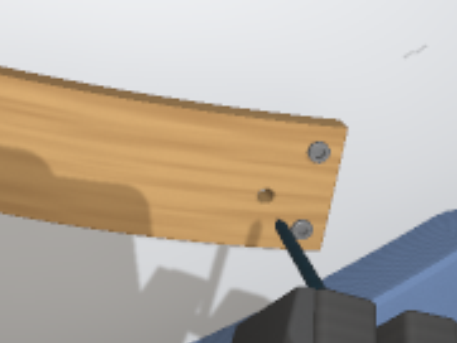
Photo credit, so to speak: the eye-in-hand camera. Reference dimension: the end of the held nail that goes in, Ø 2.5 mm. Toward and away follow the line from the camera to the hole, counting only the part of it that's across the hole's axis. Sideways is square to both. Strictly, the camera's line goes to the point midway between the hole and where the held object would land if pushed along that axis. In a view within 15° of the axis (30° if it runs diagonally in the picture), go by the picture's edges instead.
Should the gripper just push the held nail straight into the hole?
Yes. It's lined up and straight, so guide it straight in.

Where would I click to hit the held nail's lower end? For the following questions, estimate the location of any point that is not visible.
(277, 219)

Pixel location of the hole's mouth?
(266, 197)

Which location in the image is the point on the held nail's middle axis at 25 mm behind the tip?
(313, 282)

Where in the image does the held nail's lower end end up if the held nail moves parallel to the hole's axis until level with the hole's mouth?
(265, 198)

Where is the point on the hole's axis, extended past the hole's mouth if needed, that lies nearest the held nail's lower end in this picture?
(278, 217)
